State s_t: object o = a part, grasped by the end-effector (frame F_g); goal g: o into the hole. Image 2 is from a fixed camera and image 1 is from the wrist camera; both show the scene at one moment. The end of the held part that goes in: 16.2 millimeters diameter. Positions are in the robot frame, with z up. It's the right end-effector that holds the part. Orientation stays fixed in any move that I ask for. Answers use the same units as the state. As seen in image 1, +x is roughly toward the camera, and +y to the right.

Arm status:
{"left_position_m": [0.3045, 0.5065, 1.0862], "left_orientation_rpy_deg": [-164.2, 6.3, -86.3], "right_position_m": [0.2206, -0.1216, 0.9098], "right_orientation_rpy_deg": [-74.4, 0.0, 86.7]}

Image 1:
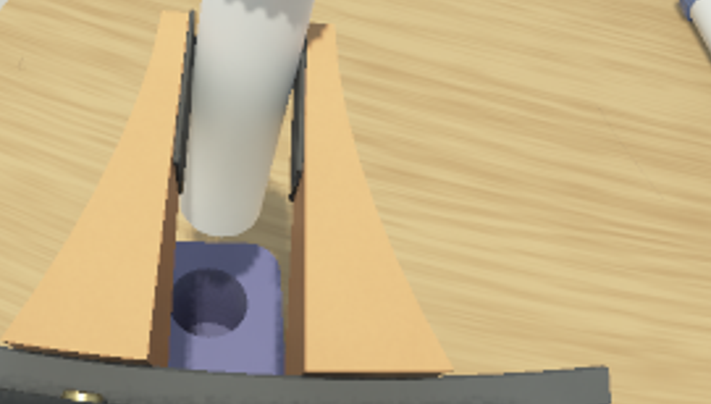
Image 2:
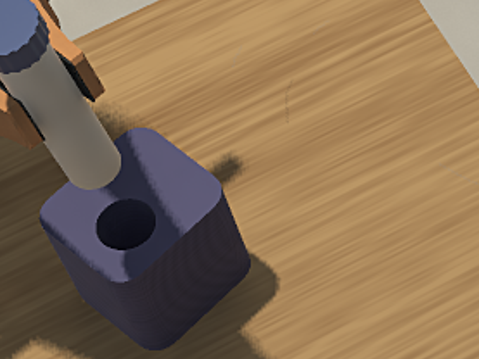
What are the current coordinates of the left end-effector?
[0.3045, 0.5065, 1.0862]
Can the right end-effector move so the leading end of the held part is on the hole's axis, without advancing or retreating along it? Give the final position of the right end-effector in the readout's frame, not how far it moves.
[0.2241, -0.1237, 0.9098]
